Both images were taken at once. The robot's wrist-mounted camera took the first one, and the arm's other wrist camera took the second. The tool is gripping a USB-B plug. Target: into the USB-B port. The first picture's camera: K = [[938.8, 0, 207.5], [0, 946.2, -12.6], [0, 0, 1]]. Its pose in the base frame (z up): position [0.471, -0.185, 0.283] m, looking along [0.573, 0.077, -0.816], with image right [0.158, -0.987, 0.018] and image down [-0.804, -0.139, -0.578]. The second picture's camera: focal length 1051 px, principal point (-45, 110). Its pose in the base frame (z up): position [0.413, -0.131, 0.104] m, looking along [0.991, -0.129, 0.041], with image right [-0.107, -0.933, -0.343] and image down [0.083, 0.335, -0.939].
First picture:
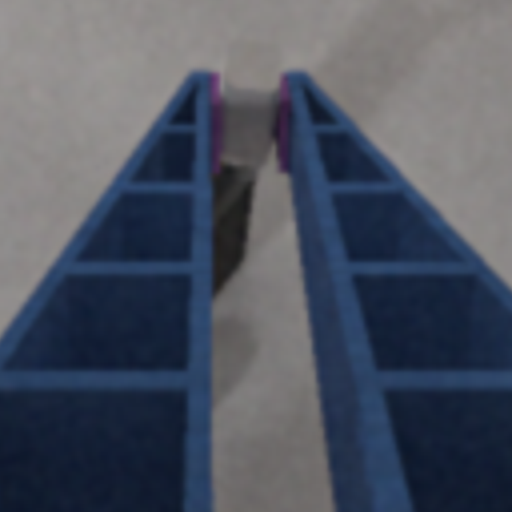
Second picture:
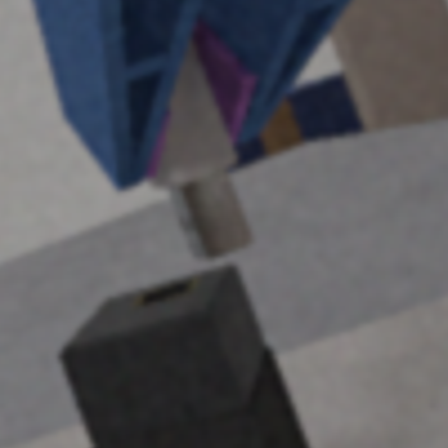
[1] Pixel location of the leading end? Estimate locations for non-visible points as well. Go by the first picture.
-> (243, 165)

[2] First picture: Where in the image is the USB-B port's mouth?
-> (200, 161)

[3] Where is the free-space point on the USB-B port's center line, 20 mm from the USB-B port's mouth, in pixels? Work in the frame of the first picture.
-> (201, 123)

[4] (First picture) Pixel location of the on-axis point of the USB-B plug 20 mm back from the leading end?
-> (247, 126)

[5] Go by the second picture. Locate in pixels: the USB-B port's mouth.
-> (165, 293)

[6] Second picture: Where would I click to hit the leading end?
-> (222, 251)

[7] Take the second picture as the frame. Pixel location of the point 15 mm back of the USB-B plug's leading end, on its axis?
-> (187, 158)

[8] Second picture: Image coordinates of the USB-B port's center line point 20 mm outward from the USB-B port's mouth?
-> (118, 168)

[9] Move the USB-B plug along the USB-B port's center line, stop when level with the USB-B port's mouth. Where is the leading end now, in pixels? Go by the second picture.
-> (229, 269)

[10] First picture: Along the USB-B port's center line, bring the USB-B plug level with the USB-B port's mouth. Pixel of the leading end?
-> (242, 170)

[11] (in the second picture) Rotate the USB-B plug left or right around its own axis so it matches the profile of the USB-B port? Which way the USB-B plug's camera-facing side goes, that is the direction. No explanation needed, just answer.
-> left

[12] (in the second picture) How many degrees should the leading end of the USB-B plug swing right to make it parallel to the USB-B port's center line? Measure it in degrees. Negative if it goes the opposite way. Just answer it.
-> 0

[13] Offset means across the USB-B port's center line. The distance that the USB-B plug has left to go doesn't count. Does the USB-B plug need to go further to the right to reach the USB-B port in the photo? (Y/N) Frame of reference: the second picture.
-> N

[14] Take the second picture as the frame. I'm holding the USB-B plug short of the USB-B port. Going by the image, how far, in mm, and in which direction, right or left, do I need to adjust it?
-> 10 mm, left

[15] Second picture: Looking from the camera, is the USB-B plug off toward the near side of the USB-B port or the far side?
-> Far side

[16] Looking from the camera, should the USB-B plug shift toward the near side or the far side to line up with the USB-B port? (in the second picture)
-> Near side

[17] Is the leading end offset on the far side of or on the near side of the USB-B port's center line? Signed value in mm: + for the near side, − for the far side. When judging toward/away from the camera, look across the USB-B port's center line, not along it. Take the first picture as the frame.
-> +1
